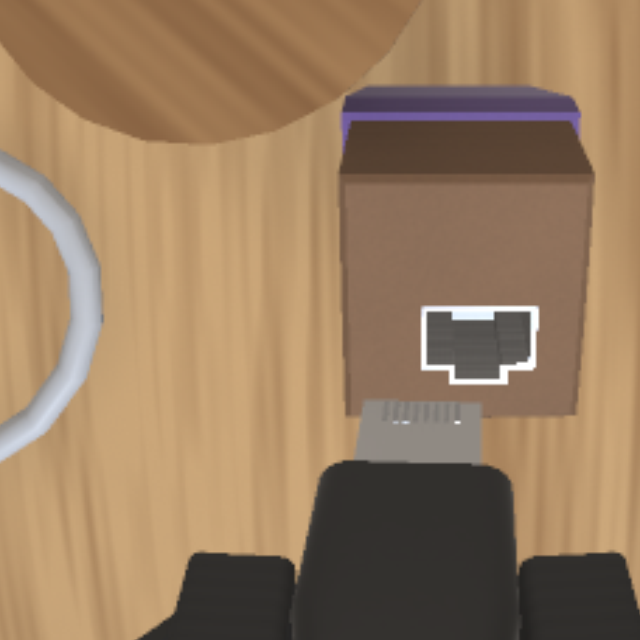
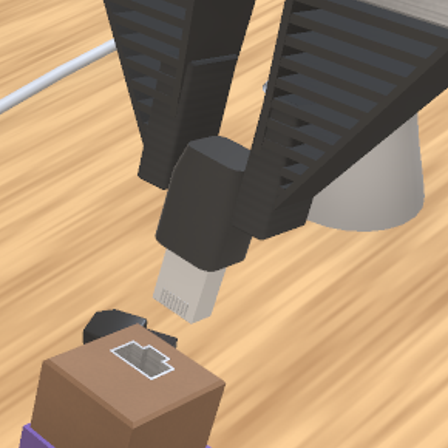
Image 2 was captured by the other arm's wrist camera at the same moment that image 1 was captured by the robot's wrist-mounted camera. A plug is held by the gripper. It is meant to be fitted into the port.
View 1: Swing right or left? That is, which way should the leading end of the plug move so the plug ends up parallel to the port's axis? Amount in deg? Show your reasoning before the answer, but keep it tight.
Leading end at [422, 426]
20 mm back along its center line: [412, 557]
If it were straight, that would be at [420, 557]
The difference has a component of 8.3 px left
At about 11.91 px/mm, that's 8.3 / 11.91 = 0.7 mm
Its tail end leans asin(0.7 / 20) = 2° that way, so its leading end points right
=> left, 2 degrees
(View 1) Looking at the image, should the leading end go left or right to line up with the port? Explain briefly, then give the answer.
Leading end at [422, 426], port at [479, 338]
Gap along the axis ≈ 18.3 mm
Pushed straight in, it lands at [422, 338]
Its miss has a component of 56.1 px left
Scale that way ≈ 8.55 px/mm
Offset = 56.1 / 8.55 = 6.6 mm
=> right
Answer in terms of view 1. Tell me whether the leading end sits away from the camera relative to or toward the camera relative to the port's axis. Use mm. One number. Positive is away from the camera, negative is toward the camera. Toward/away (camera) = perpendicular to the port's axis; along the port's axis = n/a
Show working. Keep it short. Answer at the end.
View 1: leading end at [422, 426], port at [479, 338]
View 2: leading end at [180, 307], port at [142, 359]
Let g be the gap along the axis, d the offset away from view 1's camera, and s the offset to the right in view 1
s ≈ -6.6 mm
In view 1 it looks 8.5 mm out along the axis: 0.5 g + 0.86 d + 0.05 s = 8.5
In view 2 it looks 13.3 mm out along the axis: 0.84 g + 0.46 d + 0.28 s = 13.3
Solving: g = 18.2 mm, d = -0.3 mm
=> -0.3
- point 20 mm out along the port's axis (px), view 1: [488, 436]
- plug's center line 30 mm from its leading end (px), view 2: [218, 186]
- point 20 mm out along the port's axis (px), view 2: [160, 287]
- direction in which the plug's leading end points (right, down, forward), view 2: [-0.16, 0.83, 0.54]
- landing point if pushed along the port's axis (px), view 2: [162, 374]
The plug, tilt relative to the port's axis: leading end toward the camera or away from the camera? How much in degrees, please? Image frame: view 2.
away, 1 degree
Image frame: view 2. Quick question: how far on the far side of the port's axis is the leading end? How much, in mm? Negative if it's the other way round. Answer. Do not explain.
-3.7
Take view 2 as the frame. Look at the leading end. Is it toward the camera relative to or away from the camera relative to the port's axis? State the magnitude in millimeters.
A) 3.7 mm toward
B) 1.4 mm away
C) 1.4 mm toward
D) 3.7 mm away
A
